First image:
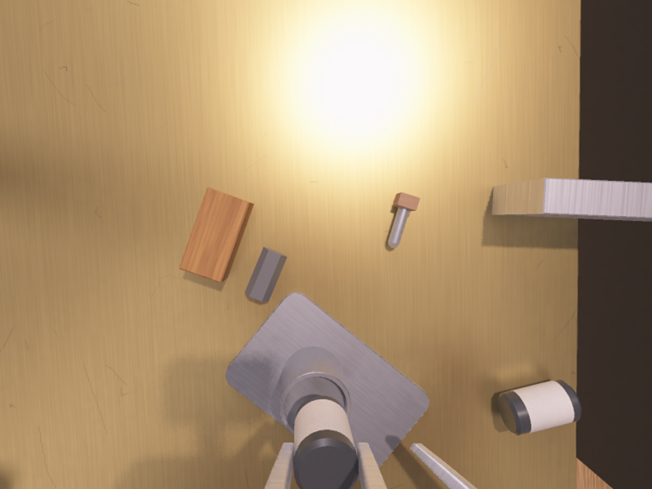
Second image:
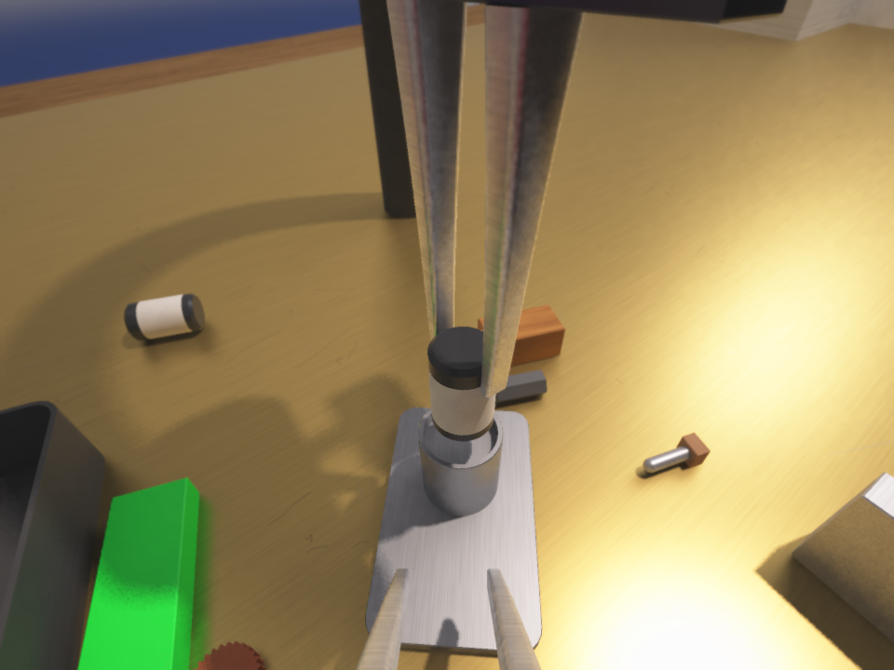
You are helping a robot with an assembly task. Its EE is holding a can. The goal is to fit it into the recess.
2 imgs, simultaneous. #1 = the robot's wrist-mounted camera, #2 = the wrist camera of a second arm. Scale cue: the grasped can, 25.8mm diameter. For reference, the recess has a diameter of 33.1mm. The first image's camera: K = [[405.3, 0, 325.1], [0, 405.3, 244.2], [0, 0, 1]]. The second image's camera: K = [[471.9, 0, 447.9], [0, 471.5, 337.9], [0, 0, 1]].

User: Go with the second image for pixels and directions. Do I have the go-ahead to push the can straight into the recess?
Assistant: Yes. It's lined up and straight, so guide it straight in.

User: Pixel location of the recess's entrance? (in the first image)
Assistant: [315, 407]

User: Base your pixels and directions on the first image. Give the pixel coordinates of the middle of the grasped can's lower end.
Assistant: [320, 419]

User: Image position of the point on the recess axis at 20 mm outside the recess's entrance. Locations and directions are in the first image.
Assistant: [317, 427]

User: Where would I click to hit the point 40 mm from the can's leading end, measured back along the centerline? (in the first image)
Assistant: [326, 469]

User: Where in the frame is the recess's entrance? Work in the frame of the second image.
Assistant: [460, 431]

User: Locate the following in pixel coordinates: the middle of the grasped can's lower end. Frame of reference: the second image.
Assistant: [462, 418]

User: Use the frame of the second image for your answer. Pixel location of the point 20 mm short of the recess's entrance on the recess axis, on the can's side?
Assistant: [460, 402]

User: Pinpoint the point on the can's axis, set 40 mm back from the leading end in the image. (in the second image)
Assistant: [463, 351]

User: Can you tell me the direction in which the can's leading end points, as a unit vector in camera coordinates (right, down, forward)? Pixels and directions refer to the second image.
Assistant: [0.02, 0.72, 0.70]

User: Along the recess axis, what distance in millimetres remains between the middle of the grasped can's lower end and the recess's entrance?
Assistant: 12.0 mm

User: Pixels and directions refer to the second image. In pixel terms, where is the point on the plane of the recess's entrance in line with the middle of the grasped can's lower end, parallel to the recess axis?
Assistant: [462, 434]

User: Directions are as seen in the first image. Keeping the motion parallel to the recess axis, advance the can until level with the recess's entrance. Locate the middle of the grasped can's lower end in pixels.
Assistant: [319, 407]

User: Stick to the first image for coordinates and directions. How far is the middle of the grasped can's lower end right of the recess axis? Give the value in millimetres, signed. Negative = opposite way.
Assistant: 2.0
